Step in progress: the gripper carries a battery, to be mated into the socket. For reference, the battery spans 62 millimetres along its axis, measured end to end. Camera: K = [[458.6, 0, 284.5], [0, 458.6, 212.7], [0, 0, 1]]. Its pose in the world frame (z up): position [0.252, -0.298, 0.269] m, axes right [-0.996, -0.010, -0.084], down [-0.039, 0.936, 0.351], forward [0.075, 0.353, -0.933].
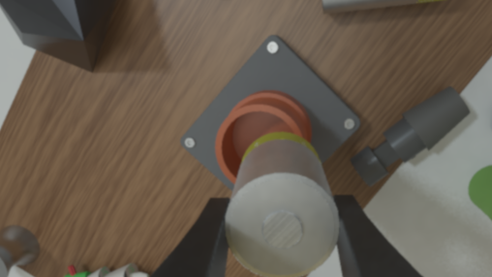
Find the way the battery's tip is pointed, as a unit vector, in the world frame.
[0.10, 0.00, -1.00]
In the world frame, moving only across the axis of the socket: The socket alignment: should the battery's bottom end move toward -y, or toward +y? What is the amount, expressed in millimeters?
-y, 2 mm
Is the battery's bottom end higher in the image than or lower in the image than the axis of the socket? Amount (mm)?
Lower, 3 mm
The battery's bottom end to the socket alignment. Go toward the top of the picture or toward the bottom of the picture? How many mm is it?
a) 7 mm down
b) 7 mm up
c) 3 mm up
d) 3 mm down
c
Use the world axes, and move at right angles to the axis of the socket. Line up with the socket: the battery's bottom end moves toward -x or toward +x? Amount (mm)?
+x, 13 mm
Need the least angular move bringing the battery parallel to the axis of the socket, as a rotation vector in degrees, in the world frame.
[0, 6, 0]
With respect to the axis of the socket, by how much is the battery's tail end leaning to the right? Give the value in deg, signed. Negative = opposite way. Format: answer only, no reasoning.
6
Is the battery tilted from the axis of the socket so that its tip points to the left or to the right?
Left
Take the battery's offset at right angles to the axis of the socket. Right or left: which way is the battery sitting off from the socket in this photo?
right
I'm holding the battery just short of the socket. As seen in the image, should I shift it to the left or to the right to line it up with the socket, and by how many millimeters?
To the left, 12 mm
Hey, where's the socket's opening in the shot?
(259,150)
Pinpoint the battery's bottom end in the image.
(281,171)
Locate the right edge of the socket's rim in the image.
(298,151)
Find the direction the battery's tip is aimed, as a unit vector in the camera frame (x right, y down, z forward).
[-0.01, -0.35, 0.94]
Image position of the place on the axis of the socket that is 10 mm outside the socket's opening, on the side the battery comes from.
(256,155)
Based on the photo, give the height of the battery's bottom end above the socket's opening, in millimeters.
27 mm
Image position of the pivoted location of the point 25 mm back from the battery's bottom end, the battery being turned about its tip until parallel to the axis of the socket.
(274,190)
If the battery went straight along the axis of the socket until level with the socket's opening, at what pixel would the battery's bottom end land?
(286,156)
